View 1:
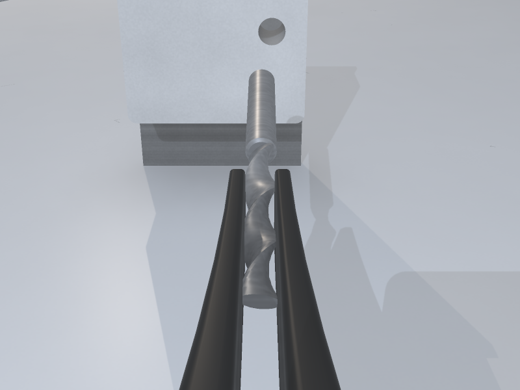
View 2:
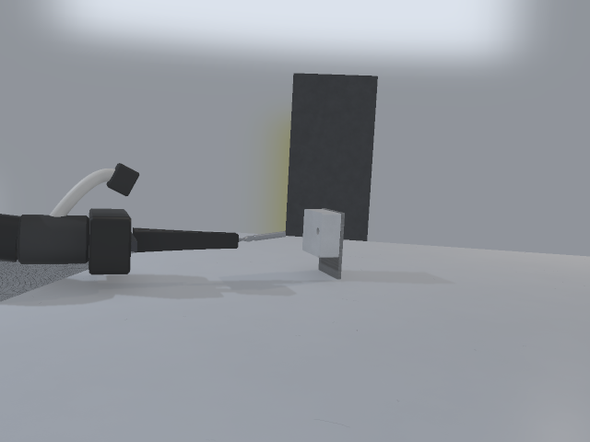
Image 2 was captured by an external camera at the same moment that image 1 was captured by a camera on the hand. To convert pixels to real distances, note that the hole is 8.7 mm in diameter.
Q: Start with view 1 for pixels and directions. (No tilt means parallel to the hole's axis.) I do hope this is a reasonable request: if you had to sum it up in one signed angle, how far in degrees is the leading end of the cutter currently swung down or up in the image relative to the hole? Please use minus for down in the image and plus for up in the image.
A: +7°
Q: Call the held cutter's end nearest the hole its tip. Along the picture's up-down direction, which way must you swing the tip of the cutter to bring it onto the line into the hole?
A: Downward
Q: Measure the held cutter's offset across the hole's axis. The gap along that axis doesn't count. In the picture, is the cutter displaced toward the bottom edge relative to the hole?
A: Yes
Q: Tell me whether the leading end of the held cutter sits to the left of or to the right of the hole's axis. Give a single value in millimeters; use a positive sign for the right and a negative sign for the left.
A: -3
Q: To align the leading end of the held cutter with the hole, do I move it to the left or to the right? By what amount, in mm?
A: Right, 3 mm
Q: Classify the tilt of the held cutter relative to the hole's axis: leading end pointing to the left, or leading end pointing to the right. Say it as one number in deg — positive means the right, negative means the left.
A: 0
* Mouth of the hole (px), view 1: (271, 31)
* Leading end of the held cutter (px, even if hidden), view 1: (261, 80)
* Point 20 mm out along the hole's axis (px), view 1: (272, 46)
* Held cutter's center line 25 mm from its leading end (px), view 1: (261, 124)
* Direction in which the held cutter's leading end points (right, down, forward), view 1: [0.01, -0.56, 0.83]
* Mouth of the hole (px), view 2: (317, 231)
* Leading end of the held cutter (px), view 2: (285, 233)
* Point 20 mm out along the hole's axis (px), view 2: (302, 231)
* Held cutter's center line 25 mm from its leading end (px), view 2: (265, 236)
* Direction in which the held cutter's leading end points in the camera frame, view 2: [0.94, -0.12, 0.33]
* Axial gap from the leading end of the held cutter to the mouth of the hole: 40 mm
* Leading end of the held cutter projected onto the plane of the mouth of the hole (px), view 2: (316, 234)
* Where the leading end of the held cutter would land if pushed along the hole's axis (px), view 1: (261, 44)
